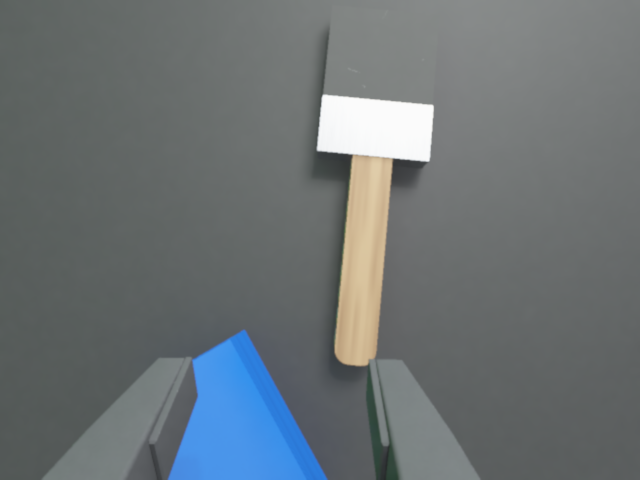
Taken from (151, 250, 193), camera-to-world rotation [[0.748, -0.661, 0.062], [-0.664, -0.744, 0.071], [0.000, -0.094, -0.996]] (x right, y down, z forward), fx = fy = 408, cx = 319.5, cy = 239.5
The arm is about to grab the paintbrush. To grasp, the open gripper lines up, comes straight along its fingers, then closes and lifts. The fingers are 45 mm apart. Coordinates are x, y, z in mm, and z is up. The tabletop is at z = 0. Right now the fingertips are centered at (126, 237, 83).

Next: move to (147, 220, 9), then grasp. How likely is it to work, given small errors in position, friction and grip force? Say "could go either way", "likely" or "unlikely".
likely
